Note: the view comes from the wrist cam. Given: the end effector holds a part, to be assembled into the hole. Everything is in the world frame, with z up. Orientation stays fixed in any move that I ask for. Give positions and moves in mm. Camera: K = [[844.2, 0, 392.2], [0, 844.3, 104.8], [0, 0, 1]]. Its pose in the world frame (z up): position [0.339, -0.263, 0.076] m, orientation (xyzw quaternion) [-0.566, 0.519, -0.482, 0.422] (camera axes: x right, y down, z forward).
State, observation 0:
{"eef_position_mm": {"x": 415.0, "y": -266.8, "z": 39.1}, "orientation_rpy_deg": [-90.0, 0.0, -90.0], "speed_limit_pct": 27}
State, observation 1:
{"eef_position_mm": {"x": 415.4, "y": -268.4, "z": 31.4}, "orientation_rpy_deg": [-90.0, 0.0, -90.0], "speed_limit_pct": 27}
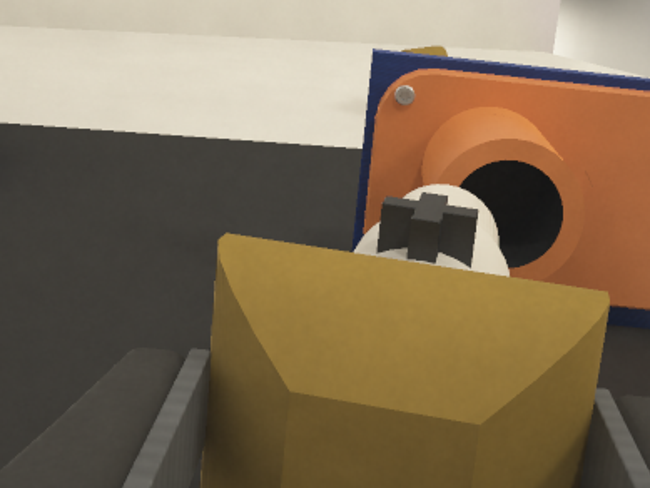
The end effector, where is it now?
{"x": 415.4, "y": -268.4, "z": 31.4}
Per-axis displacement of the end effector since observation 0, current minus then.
{"x": 0.4, "y": -1.6, "z": -7.7}
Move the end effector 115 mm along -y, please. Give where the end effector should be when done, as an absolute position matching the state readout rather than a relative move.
{"x": 415.4, "y": -383.4, "z": 31.4}
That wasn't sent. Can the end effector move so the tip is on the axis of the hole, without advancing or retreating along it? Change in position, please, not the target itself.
{"x": 0.0, "y": -11.4, "z": 3.1}
